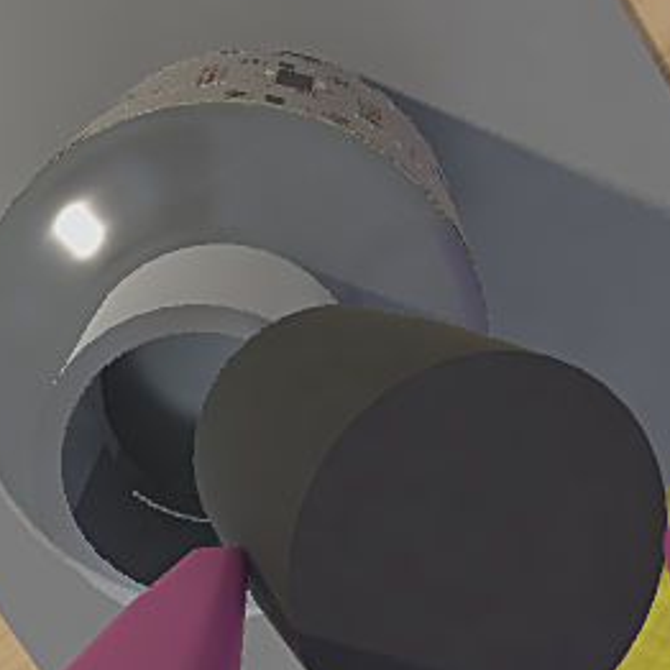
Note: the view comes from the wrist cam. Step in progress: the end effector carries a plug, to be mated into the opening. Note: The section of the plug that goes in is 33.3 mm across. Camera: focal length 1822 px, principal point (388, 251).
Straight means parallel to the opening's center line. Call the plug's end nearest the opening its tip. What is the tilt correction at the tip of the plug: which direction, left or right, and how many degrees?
Right, 21°
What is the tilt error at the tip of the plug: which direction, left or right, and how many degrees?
Left, 21°
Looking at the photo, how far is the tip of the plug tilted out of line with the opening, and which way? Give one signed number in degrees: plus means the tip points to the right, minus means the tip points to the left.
-21°
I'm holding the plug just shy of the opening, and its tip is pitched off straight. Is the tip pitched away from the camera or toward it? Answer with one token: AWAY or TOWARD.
AWAY
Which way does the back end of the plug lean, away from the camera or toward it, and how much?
Toward the camera, 5 degrees.
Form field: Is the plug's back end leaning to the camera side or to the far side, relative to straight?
The back end leans 5° to the camera side.
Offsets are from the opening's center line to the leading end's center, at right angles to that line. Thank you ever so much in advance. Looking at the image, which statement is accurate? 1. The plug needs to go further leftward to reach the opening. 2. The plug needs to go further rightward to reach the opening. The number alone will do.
1
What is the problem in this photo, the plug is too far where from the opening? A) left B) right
B
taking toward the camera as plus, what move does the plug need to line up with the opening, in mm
-16.4 mm
